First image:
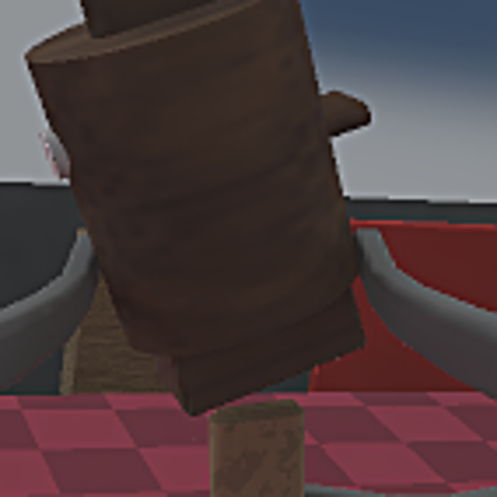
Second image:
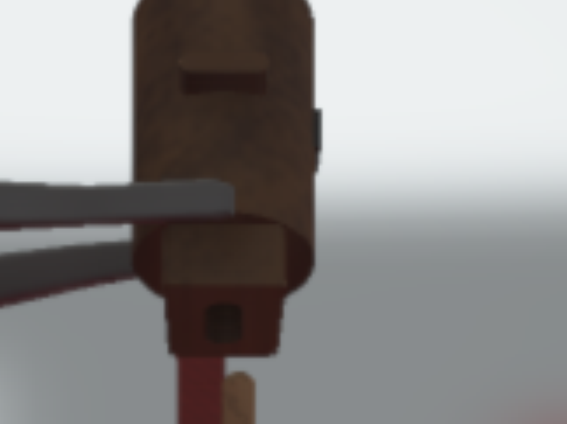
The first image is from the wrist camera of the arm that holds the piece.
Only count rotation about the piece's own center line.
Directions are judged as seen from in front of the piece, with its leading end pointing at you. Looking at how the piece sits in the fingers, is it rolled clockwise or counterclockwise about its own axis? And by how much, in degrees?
18° clockwise
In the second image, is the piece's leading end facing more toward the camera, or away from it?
toward
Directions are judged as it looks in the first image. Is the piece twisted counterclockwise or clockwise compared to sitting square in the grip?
counterclockwise
